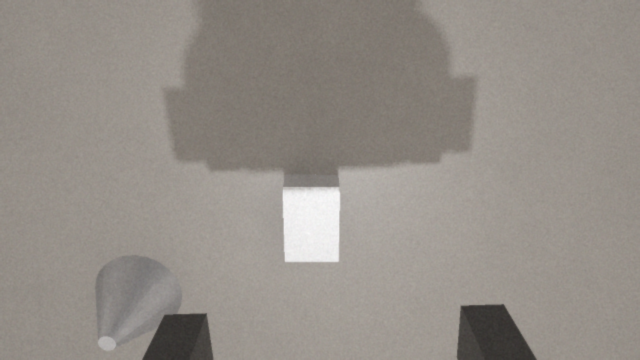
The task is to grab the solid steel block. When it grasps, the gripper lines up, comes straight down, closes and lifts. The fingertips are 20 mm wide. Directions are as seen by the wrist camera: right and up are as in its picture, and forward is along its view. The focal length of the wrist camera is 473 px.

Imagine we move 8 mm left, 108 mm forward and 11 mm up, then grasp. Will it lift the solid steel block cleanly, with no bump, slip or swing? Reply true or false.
true

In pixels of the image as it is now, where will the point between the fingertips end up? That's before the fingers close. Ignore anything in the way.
(314, 250)
